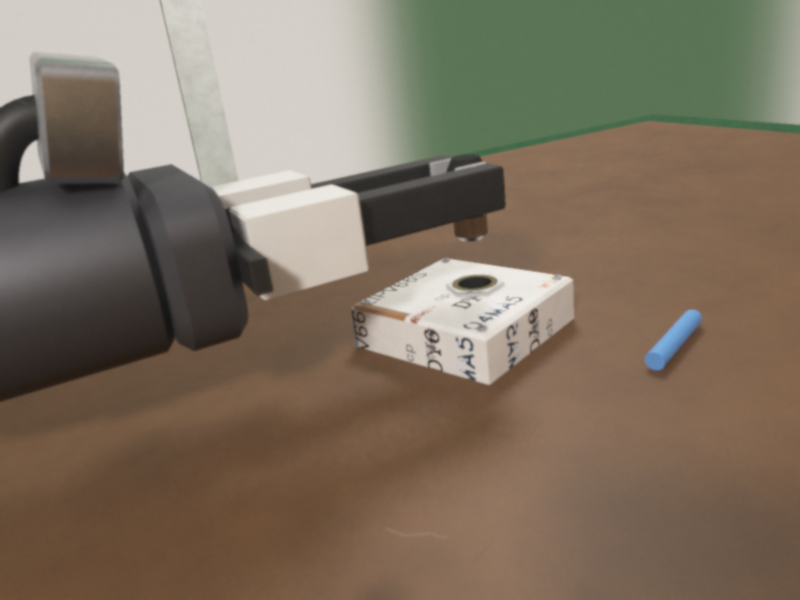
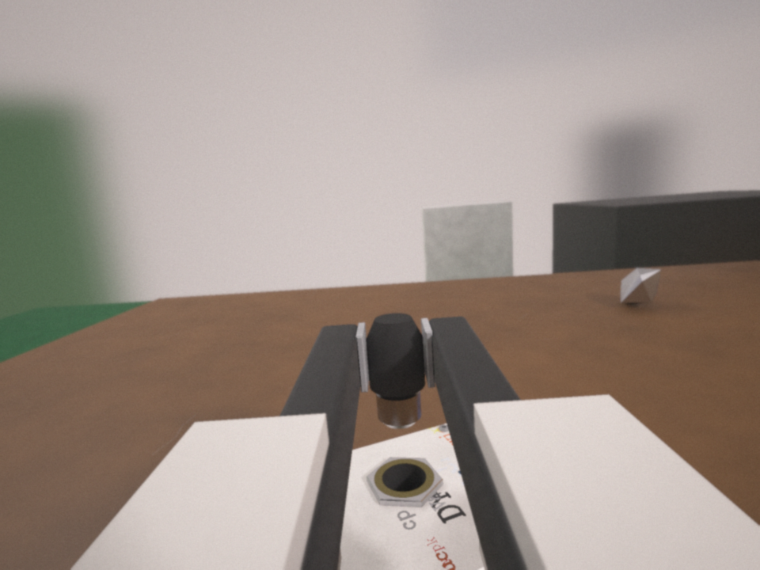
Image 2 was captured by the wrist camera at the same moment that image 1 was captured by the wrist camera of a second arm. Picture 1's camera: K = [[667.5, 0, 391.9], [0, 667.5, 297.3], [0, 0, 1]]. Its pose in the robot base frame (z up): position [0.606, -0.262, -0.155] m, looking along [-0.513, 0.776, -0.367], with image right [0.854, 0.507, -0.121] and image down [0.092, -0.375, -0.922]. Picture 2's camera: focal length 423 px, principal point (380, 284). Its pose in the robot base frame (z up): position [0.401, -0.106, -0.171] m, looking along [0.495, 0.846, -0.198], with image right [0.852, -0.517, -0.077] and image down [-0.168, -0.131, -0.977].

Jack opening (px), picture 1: (474, 282)
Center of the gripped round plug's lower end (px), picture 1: (471, 237)
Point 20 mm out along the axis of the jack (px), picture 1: (471, 243)
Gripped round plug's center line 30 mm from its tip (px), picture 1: (466, 174)
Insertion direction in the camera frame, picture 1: [0.12, 0.92, 0.37]
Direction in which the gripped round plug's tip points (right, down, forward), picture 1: [0.12, 0.92, 0.37]
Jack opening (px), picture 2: (404, 476)
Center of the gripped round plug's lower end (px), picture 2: (399, 420)
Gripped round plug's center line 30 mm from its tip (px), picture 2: (394, 340)
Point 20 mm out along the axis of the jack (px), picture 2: (400, 427)
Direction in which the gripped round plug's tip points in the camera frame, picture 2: [0.07, 0.98, 0.20]
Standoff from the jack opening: 22.6 mm
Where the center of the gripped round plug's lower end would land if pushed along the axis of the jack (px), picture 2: (404, 476)
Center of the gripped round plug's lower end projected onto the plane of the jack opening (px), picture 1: (475, 282)

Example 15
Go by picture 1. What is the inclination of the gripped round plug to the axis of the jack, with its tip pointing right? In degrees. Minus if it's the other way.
0
